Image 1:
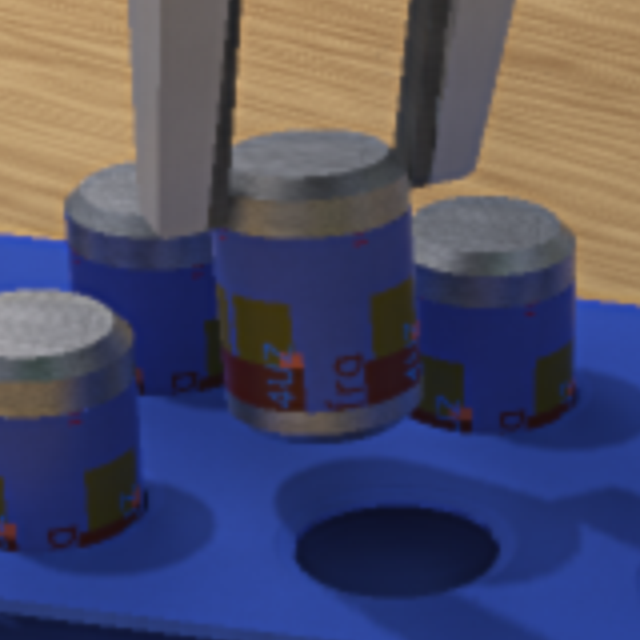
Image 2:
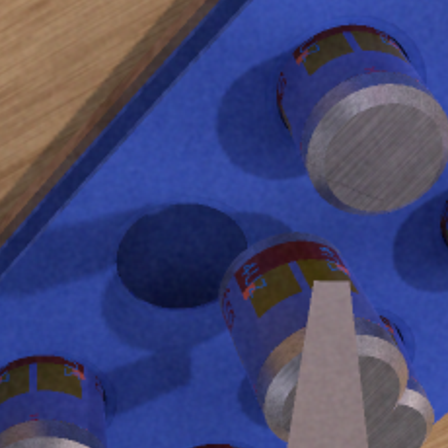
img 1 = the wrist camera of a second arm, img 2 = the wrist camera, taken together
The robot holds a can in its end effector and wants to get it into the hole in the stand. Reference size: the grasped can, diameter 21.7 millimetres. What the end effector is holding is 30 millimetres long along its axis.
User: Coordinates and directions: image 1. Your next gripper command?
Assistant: Swing the can's rear end 3° right and 5° to the near side, pivoting on its leading end. Move the can 7.4 mm right and 13.0 mm to the near side. Then guide it straight in.
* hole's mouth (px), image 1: (396, 540)
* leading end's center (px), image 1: (326, 414)
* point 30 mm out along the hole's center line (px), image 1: (392, 290)
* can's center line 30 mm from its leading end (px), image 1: (306, 156)
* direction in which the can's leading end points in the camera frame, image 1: [0.00, 0.90, 0.44]
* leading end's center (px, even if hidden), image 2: (280, 280)
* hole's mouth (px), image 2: (183, 262)
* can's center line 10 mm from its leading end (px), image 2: (298, 317)
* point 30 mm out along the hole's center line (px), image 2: (207, 380)
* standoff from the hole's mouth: 9.1 mm
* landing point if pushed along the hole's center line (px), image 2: (269, 249)
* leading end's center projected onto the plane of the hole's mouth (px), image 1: (329, 486)
